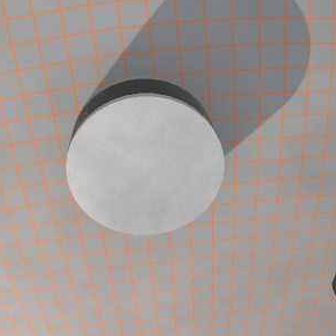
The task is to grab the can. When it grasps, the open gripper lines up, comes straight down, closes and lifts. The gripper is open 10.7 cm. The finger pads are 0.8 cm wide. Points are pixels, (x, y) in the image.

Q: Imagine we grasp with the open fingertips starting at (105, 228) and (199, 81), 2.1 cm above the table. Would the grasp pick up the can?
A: Yes
